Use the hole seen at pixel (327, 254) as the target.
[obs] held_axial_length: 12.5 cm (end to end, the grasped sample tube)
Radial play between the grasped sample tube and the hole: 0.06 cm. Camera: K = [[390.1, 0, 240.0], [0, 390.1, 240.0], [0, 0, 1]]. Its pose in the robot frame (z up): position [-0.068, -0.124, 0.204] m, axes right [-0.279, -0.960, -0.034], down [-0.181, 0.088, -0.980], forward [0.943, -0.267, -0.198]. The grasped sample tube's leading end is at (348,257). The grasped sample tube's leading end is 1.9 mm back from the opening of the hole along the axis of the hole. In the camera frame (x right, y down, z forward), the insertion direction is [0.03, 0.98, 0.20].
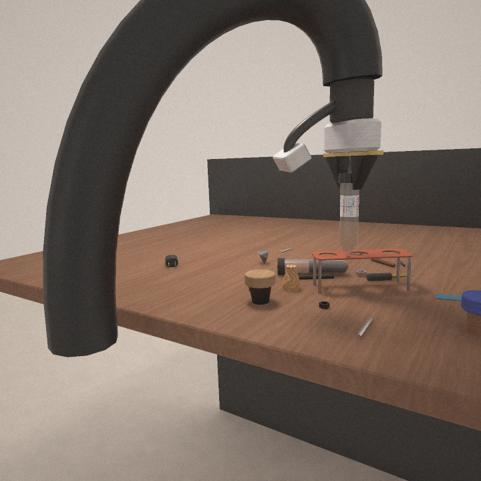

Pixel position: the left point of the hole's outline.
(318,254)
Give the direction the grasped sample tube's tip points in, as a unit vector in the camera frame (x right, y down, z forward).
[0.03, 0.98, 0.19]
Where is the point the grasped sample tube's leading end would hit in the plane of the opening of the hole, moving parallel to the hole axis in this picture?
(348,258)
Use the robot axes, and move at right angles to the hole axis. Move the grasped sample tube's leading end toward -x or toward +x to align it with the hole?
+x
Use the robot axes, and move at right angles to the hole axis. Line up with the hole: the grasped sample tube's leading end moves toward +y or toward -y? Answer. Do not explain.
+y
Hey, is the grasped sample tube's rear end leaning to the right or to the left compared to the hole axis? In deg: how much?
0°
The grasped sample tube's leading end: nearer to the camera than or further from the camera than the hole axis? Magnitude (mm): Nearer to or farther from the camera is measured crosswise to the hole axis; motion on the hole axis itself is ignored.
Can't tell exactly from this view: probably between 34.0 mm nearer and 7.0 mm nearer. I'd look again from closer, or from another side.
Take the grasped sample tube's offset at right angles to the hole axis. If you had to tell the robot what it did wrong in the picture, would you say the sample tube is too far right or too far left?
I'd say it's too far right.
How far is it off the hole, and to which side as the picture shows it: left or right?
30.8 mm to the right
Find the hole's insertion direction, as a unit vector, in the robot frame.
[0.00, 0.00, -1.00]
